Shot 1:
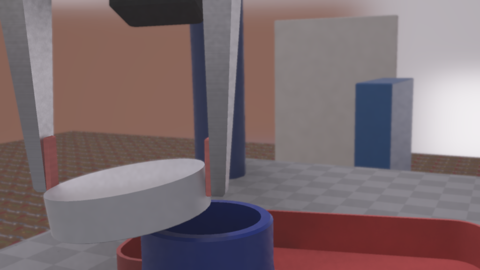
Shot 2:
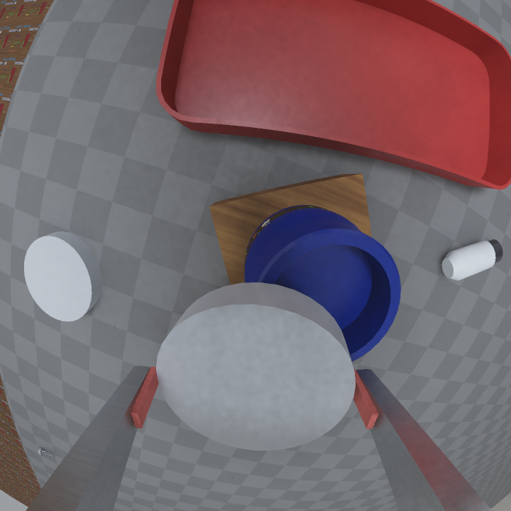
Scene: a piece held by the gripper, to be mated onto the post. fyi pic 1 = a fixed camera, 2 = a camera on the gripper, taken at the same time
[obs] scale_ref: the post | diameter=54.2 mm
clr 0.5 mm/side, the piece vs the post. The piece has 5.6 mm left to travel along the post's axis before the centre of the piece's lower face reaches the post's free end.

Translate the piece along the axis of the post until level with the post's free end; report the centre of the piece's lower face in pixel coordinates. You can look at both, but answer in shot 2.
(257, 354)
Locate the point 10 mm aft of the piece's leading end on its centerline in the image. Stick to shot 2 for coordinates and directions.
(254, 383)
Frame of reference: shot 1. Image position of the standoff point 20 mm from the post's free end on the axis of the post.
(205, 169)
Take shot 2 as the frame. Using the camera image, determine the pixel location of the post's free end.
(332, 308)
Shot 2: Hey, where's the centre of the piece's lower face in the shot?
(257, 364)
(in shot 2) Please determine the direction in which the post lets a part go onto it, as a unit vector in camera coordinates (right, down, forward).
[-0.03, -0.27, 0.96]
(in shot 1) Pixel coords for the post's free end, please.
(207, 216)
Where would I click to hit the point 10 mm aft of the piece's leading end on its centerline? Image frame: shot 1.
(128, 189)
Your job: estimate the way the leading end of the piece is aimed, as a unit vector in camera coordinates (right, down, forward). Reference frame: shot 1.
[0.16, 0.98, 0.13]
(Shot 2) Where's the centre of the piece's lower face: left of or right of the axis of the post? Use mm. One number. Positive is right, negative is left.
-29.3
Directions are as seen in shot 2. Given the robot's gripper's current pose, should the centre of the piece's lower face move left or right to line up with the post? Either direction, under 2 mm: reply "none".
right
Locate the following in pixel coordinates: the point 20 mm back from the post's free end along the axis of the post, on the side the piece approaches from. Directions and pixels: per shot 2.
(351, 340)
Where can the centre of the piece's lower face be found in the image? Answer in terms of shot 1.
(133, 215)
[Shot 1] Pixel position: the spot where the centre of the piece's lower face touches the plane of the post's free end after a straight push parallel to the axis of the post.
(134, 229)
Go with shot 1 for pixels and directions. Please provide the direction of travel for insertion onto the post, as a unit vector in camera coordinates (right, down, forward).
[0.01, 0.99, 0.15]
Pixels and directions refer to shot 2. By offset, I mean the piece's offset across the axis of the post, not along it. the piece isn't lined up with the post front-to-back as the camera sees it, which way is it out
back, away from the camera
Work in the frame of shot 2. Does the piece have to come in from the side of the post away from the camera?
Yes
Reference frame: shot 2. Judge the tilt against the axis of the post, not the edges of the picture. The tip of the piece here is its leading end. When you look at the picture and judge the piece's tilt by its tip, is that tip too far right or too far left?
The tip is too far right.
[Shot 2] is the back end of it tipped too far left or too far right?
left
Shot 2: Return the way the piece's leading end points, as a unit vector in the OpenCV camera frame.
[0.11, -0.27, 0.96]
